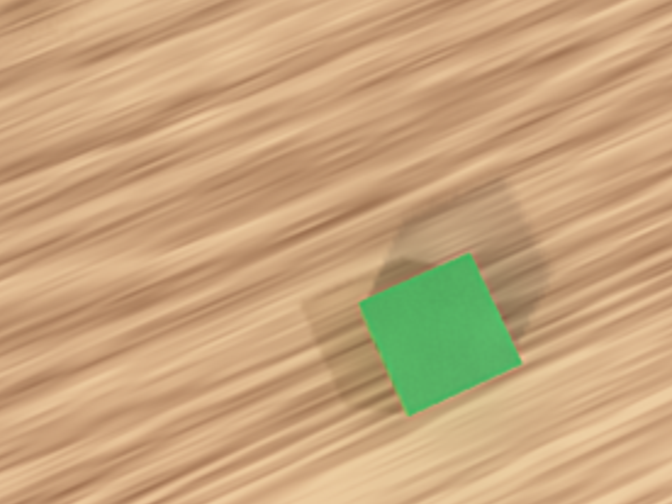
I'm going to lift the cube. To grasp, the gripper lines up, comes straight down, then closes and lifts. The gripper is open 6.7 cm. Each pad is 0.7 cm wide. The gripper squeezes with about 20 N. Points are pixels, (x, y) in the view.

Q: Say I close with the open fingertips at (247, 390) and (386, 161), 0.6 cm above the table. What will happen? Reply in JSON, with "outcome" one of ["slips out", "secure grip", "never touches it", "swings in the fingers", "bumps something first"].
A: {"outcome": "never touches it"}
